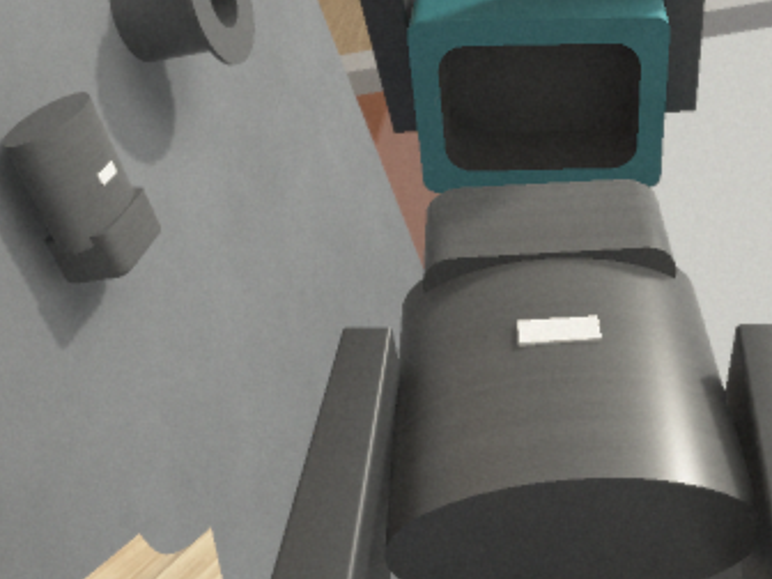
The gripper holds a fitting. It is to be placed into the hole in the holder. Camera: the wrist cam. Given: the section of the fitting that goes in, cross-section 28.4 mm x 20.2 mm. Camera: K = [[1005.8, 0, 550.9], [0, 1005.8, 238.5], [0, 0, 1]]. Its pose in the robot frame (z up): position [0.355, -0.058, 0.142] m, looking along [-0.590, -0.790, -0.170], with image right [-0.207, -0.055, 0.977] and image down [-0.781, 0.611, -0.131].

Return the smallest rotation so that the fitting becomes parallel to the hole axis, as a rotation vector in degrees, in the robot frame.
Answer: [-3, 0, 0]
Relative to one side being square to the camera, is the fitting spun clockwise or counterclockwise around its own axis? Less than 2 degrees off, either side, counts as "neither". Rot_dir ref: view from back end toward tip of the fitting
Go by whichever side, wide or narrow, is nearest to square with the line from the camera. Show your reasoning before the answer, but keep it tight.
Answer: Across its tip, its midline runs from [436, 252] to [648, 240]
Square to the camera, that would run from [437, 258] to [648, 234]
So it's rolled about 4° clockwise
Final answer: Clockwise
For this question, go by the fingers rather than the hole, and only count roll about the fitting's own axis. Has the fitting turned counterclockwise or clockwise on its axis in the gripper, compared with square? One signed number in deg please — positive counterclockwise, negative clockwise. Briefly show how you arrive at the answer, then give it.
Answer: Across its tip, its midline runs from [436, 252] to [648, 240]
Square in the fingers, that would run from [436, 252] to [648, 240]
So it's rolled about 0°
Final answer: 0
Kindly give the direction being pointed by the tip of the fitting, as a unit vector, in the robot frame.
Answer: [0.01, -0.99, -0.13]
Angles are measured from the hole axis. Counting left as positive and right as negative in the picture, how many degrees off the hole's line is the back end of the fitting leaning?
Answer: -3°
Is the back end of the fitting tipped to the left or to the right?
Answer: right
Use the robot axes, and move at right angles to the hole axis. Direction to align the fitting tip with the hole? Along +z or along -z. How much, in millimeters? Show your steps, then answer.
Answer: Move right ≈ 0.0 mm, along [-0.20, -0.07, 0.98]
Move to the far side ≈ -2.9 mm, along [-0.98, 0.01, -0.20]
z: 0.0 × 0.98 + -2.9 × -0.2 = 0.6 mm
Final answer: +z, 0.6 mm
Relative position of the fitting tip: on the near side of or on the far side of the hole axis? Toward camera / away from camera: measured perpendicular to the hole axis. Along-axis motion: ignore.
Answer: Far side
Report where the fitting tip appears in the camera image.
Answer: [542, 246]
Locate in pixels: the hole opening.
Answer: [540, 109]
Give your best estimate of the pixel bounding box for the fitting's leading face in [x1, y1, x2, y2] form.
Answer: [429, 177, 651, 310]
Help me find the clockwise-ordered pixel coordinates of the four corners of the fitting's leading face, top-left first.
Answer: [429, 189], [651, 177], [645, 298], [442, 310]
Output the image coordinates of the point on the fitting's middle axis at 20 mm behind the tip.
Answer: [554, 354]
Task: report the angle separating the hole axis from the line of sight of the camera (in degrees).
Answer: 30 degrees
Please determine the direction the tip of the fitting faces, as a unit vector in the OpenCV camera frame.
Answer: [-0.07, -0.59, 0.80]
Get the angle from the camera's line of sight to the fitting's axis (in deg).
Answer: 37 degrees
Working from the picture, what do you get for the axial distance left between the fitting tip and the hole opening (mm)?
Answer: 29.8 mm
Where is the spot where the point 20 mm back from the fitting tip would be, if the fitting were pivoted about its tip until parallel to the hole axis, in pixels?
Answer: [544, 355]
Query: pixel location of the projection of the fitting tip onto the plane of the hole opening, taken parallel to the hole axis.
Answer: [540, 126]
